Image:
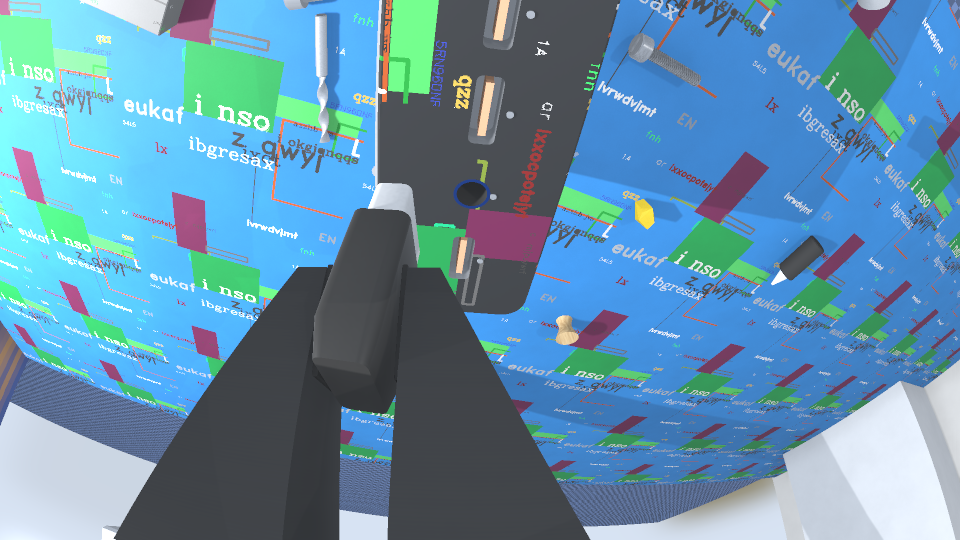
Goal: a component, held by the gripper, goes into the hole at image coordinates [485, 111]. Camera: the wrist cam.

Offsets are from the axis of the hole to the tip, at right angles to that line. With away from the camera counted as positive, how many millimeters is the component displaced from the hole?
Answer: 5.7 mm
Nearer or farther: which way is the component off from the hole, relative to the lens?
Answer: Farther
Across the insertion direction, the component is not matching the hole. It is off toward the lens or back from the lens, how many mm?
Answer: Back from the lens, 5.7 mm.
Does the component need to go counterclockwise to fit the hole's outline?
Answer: No
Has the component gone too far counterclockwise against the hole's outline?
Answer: Yes
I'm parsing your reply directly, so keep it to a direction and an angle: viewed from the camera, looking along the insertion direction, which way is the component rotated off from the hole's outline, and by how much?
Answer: counterclockwise 7°
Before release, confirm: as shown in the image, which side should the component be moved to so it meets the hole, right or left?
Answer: Right
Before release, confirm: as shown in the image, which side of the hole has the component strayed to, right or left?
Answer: Left
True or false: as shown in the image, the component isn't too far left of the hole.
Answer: False
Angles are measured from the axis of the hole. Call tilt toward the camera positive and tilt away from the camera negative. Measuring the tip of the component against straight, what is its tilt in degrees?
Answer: +4°
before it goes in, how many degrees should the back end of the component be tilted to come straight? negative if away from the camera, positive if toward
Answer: +4°
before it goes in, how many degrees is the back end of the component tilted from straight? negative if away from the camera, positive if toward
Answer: -4°
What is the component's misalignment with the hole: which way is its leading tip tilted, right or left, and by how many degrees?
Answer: Right, 6 degrees
